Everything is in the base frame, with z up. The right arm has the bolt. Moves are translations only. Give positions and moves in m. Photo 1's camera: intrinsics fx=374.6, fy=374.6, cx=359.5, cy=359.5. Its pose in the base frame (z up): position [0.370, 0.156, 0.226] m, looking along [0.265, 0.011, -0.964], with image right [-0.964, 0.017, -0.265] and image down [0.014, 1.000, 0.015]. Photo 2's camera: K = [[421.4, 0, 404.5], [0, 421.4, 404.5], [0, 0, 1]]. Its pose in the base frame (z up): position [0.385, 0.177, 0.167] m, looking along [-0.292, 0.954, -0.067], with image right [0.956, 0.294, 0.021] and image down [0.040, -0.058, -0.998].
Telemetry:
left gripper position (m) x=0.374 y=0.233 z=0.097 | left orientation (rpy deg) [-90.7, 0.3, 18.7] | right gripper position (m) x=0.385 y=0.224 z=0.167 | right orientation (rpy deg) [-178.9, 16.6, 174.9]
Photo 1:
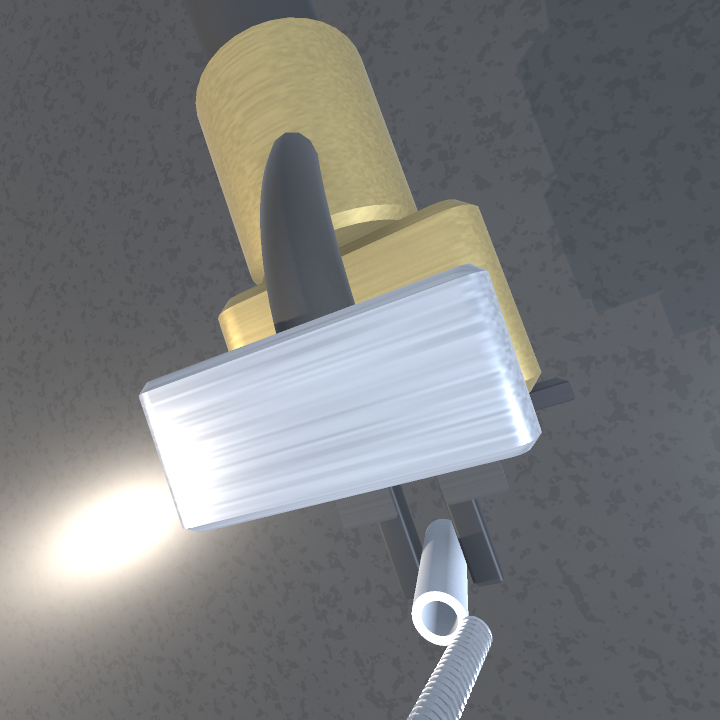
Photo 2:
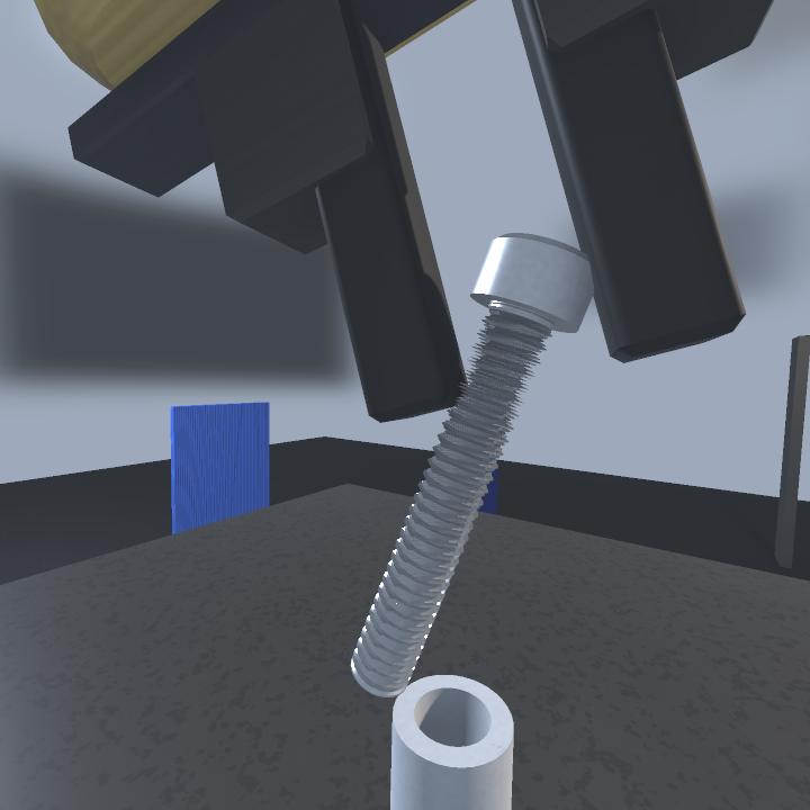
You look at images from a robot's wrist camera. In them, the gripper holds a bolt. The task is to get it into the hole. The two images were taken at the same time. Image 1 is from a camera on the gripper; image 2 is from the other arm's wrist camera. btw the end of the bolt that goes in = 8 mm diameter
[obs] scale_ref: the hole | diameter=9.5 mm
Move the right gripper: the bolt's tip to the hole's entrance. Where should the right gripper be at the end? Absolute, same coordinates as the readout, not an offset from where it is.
x=0.394 y=0.225 z=0.163

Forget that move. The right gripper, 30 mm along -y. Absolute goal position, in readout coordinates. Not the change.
x=0.385 y=0.194 z=0.167
